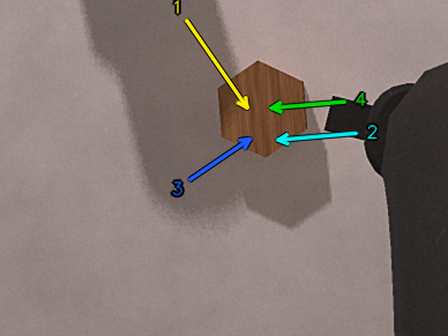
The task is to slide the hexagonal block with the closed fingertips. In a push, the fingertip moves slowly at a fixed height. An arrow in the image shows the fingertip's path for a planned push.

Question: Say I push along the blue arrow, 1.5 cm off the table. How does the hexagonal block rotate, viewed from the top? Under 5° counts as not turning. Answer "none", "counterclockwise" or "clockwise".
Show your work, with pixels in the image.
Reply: The push goes from (190, 179) to (249, 139).
In the image, it goes mostly right.
The center of mass is at (263, 108).
The push's line passes below the center of mass.
Pushing right, below the center of mass, turns it counterclockwise.
Answer: counterclockwise
